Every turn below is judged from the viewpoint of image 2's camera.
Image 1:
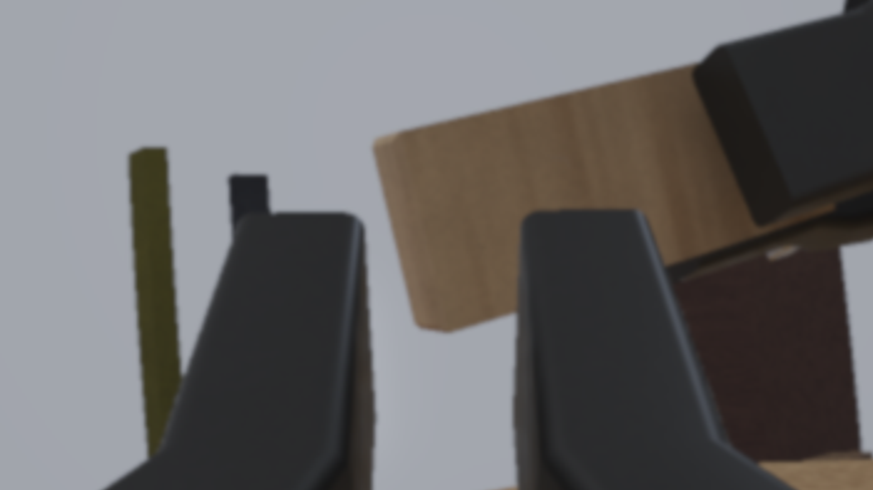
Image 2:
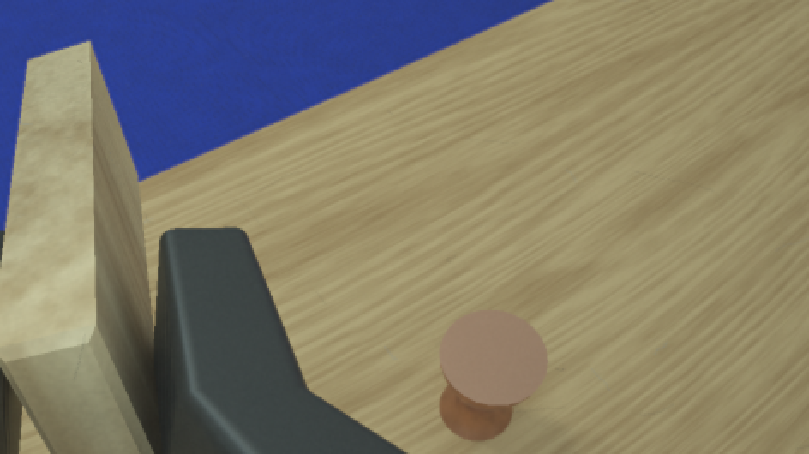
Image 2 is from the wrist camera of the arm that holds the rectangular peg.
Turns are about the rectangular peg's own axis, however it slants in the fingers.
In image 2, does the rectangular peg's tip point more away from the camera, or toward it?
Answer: away
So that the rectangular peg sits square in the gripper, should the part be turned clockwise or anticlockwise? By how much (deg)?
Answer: clockwise, 17.8 degrees
